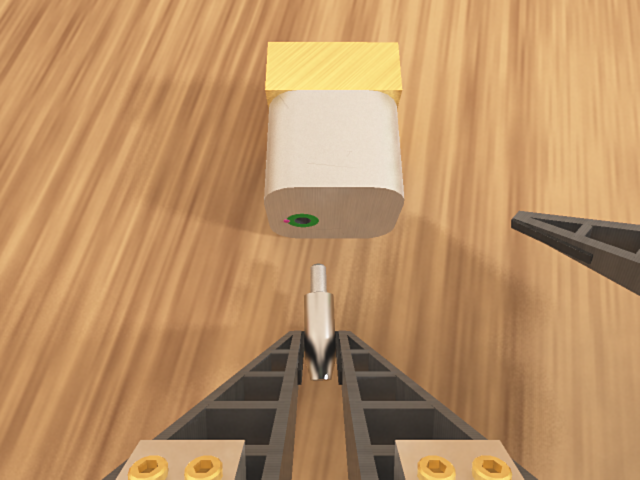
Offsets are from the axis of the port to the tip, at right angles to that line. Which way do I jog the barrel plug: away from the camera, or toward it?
toward
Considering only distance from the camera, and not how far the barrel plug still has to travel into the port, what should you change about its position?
Move it closer to the camera
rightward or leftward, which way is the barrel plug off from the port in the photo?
rightward
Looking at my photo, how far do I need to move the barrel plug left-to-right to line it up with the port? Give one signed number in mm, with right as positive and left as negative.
-5.6 mm
